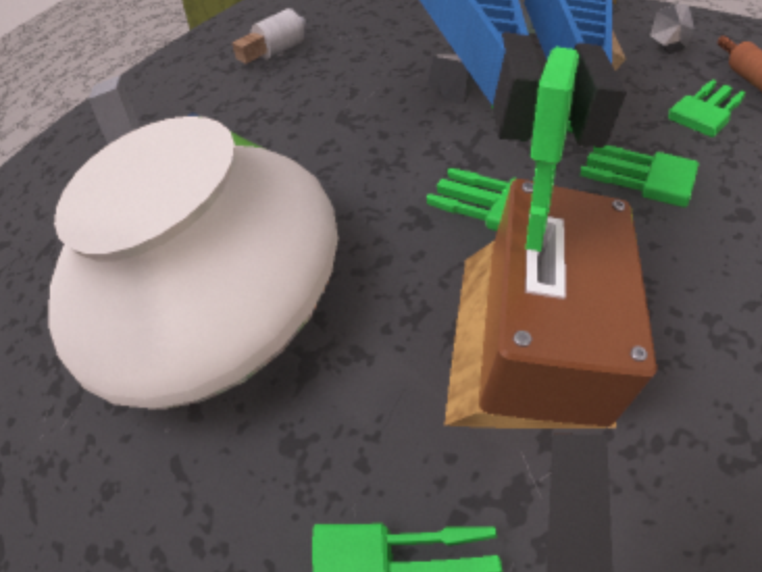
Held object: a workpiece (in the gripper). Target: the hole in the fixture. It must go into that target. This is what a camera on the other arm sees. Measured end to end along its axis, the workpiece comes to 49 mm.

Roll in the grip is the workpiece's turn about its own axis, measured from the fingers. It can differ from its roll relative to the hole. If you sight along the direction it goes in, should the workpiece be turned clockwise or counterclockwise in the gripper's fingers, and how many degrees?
Counterclockwise, 19.3 degrees
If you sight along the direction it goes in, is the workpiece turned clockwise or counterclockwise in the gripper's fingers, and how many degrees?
Clockwise, 19.3 degrees
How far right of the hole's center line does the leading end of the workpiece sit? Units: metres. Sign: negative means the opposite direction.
-0.0046
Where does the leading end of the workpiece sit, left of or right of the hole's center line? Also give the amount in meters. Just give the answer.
left, 0.0046 m
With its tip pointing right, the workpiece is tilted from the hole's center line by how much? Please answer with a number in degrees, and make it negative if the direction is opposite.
9.5
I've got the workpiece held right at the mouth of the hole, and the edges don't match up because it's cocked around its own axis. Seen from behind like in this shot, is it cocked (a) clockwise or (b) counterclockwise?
a
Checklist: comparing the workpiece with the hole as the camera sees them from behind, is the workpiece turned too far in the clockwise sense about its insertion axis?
Yes
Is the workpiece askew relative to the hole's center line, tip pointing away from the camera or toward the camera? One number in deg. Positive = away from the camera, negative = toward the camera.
-5.1
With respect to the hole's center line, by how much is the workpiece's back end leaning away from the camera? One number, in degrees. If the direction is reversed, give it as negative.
5.1
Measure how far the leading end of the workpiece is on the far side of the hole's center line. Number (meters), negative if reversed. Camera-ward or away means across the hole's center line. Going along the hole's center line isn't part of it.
0.0044
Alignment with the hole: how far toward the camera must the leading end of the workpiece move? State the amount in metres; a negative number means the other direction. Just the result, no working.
0.0044
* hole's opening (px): [546, 251]
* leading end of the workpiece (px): [538, 227]
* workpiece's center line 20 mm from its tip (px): [546, 167]
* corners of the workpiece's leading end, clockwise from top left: [535, 205], [549, 208], [541, 251], [525, 249]
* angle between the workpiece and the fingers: 80.6°
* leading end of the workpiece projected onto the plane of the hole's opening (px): [535, 235]
